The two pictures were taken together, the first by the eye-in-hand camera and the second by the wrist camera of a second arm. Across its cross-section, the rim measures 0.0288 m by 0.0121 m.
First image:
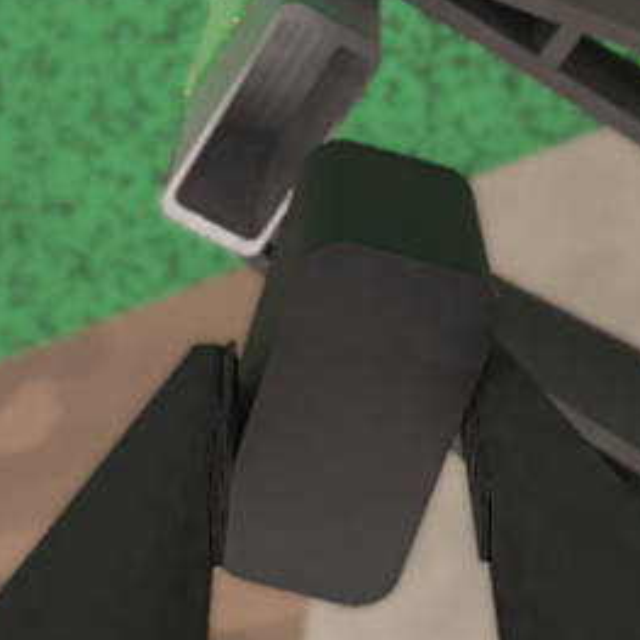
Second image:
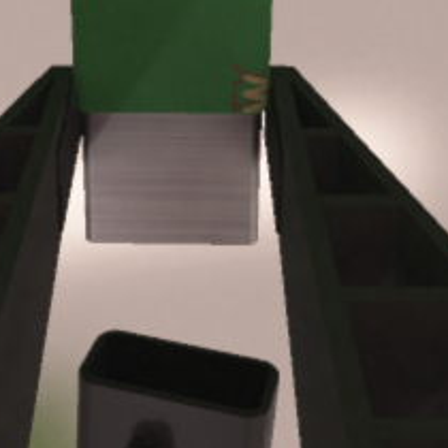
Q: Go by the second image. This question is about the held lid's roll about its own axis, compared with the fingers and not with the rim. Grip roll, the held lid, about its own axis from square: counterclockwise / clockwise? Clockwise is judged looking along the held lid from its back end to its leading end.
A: clockwise
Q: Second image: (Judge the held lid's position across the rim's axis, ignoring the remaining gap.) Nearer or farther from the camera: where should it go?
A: farther
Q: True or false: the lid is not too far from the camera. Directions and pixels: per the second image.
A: True
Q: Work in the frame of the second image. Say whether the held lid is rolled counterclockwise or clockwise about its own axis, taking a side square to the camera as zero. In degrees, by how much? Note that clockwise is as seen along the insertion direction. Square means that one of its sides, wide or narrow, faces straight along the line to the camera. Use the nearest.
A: counterclockwise, 12.2°
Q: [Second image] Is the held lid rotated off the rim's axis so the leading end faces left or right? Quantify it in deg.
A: right, 3.4°
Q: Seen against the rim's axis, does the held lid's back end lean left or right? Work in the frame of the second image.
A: left
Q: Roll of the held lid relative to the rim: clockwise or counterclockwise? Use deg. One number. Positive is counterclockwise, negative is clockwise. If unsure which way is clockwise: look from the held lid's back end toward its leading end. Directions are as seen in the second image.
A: 13.7
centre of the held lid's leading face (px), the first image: (346, 306)
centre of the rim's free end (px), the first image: (269, 133)
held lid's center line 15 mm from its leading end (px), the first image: (349, 398)
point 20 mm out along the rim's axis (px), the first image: (253, 229)
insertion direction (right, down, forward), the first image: [0.06, -0.37, 0.92]
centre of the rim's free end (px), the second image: (172, 225)
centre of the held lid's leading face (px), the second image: (179, 370)
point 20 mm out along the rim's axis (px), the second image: (172, 323)
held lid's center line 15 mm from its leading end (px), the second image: (174, 440)
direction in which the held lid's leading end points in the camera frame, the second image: [0.06, -0.91, -0.42]
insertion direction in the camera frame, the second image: [0.00, -0.90, -0.43]
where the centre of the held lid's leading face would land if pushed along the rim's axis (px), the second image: (180, 260)
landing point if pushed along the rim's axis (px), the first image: (351, 193)
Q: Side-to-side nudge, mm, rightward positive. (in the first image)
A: -9 mm
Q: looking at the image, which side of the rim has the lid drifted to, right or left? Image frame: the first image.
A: right
